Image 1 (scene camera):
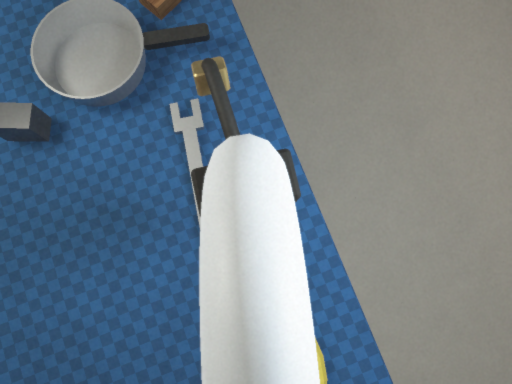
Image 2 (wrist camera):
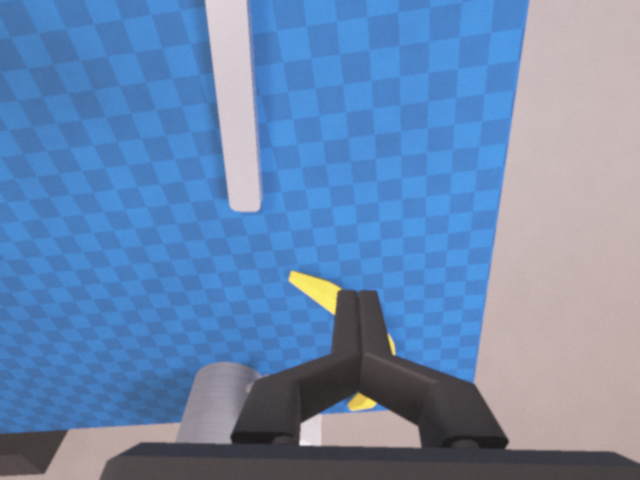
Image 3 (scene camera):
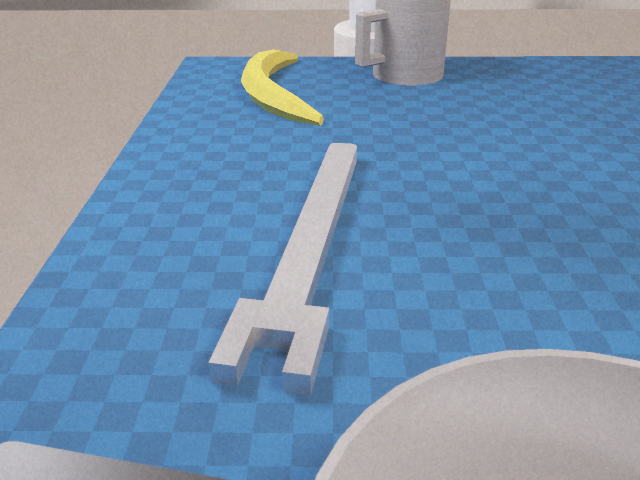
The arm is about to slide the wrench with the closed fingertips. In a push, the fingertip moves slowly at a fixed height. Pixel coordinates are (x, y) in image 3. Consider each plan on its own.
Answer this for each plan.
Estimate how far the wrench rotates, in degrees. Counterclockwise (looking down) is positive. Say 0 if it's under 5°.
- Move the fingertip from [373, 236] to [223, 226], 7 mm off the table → 28
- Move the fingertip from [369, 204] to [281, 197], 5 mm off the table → 21
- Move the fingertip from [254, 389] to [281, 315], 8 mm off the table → 0
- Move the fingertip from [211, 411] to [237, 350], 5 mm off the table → 0
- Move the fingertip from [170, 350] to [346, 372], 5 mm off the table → 24
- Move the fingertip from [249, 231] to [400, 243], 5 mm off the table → -26
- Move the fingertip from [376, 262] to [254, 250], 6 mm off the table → -18
